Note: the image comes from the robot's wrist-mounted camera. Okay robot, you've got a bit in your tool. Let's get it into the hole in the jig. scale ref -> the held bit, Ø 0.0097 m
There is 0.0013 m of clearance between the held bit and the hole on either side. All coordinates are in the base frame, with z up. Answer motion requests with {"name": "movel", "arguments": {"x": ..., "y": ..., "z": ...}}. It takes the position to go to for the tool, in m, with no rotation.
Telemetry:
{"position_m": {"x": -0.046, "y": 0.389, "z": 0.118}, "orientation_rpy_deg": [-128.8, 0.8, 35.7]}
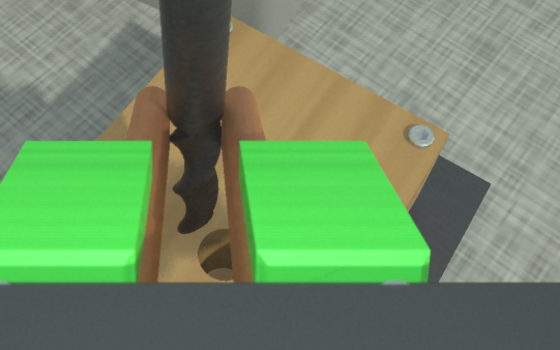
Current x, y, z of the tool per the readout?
{"x": -0.046, "y": 0.389, "z": 0.118}
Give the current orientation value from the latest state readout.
[-128.8, 0.8, 35.7]
